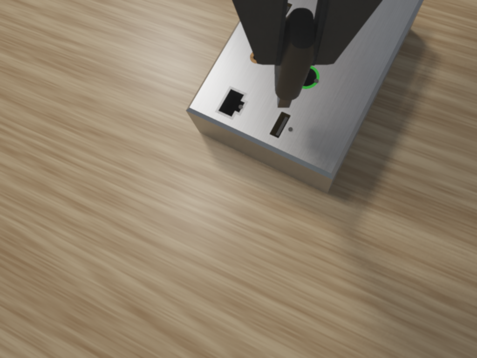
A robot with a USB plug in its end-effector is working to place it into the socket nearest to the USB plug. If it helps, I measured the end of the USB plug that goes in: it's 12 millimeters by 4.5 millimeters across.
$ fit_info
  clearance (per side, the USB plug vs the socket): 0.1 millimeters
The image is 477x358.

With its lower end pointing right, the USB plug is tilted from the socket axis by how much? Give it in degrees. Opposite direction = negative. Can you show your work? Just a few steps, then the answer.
Lower end at (283, 92)
30 mm back along its center line: (294, 52)
If it were straight, that would be at (280, 46)
The difference has a component of 14.1 px right
At about 3.44 px/mm, that's 14.1 / 3.44 = 4.1 mm
Its back end leans asin(4.1 / 30) = 8° that way, so its lower end points left
=> -8
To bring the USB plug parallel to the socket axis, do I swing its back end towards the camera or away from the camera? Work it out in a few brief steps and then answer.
Lower end at (283, 92)
30 mm back along its center line: (294, 52)
If it were straight, that would be at (280, 46)
The difference has a component of 6.6 px towards the camera
At about 3.01 px/mm, that's 6.6 / 3.01 = 2.2 mm
Its back end leans asin(2.2 / 30) = 4° that way, so its lower end points away from the camera
=> Away
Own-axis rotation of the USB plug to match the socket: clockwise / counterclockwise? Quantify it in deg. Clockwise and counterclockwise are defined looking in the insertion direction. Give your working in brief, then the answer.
Across its lower end, its midline runs from (276, 92) to (289, 92)
Matched to the socket, that would run from (277, 89) to (288, 95)
So it's rolled about 28° counterclockwise
=> Clockwise, 28°
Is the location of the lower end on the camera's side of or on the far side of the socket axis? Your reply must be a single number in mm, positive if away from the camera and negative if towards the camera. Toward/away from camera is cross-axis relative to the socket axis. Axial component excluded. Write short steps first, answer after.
Lower end at (283, 92), socket at (280, 124)
Gap along the axis ≈ 33.4 mm
Pushed straight in, it lands at (285, 126)
Its miss has a component of 2.2 px towards the camera
Scale that way ≈ 2.08 px/mm
Offset = 2.2 / 2.08 = 1.1 mm
=> -1.1
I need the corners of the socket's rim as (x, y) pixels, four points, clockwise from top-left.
(281, 111), (291, 115), (278, 138), (269, 134)
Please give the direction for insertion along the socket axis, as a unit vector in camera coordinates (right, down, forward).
[0.14, 0.25, 0.96]
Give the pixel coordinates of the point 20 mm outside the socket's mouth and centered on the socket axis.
(278, 106)
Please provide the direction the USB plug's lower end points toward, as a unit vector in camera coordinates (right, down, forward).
[0.00, 0.18, 0.98]
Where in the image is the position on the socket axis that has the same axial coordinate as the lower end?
(277, 90)
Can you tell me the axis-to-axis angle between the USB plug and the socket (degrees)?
9°
